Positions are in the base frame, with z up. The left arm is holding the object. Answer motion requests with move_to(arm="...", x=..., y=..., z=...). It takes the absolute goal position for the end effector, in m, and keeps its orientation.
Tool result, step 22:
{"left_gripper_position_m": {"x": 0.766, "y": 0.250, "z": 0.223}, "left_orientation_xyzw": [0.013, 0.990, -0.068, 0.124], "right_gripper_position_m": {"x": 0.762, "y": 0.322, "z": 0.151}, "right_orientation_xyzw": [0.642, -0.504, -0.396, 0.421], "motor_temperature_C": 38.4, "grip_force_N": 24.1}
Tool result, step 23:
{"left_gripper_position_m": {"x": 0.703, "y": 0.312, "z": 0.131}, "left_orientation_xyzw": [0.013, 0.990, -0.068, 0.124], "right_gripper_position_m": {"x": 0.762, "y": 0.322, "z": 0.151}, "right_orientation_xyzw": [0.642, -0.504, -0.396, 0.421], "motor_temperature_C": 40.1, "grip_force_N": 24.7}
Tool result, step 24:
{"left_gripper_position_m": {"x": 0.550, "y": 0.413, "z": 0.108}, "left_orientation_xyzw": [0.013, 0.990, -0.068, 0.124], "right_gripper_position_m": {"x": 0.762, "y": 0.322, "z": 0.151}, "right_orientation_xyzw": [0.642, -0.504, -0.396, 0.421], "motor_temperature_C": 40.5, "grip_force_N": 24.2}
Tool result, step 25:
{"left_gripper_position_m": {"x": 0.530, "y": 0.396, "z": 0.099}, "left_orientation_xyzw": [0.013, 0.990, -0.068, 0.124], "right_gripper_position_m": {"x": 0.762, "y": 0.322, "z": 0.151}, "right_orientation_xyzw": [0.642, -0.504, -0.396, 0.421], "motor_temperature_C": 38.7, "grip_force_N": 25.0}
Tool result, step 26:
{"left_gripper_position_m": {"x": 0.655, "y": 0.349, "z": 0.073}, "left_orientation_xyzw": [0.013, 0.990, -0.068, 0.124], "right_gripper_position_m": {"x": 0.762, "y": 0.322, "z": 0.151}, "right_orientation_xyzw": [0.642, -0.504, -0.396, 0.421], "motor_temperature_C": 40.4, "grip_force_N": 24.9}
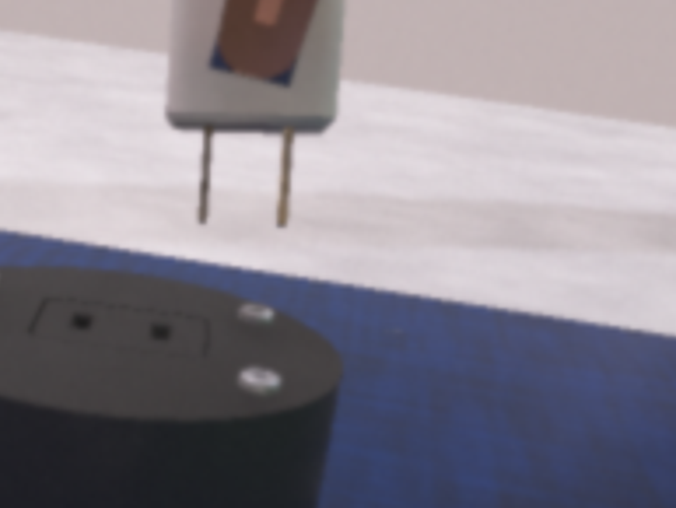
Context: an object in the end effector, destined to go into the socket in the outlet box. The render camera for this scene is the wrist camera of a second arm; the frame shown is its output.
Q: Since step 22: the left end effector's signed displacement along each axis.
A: {"x": -0.111, "y": 0.099, "z": -0.150}
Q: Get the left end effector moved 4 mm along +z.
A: move_to(arm="left", x=0.655, y=0.349, z=0.077)
